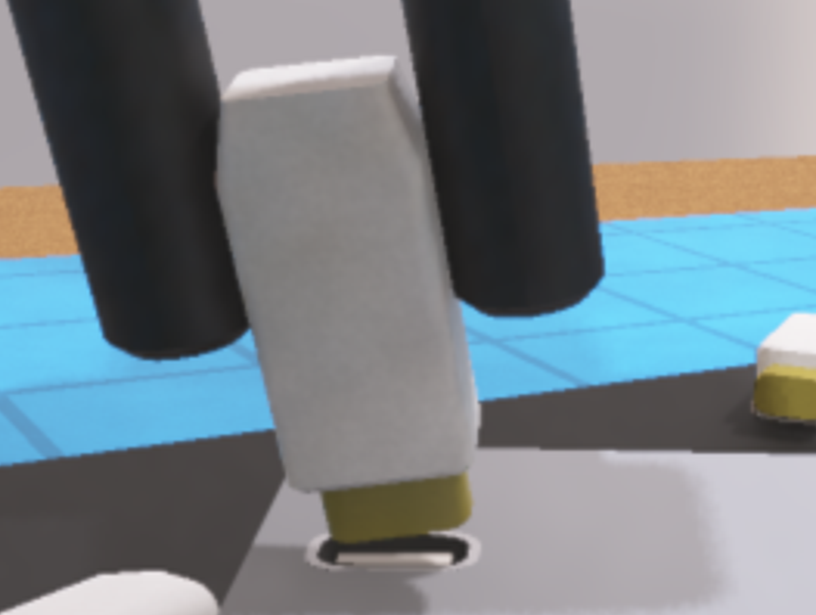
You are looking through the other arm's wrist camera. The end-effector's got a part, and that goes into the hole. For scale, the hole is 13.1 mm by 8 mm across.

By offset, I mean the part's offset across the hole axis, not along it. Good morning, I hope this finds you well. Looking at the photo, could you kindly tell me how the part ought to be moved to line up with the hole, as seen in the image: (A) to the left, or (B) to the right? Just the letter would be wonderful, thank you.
A
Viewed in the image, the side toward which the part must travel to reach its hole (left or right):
Left
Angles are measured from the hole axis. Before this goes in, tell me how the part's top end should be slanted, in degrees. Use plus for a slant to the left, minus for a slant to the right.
-10°
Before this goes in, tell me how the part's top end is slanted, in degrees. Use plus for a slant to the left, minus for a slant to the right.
+10°
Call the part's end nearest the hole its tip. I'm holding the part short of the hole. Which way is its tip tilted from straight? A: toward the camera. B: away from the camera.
B
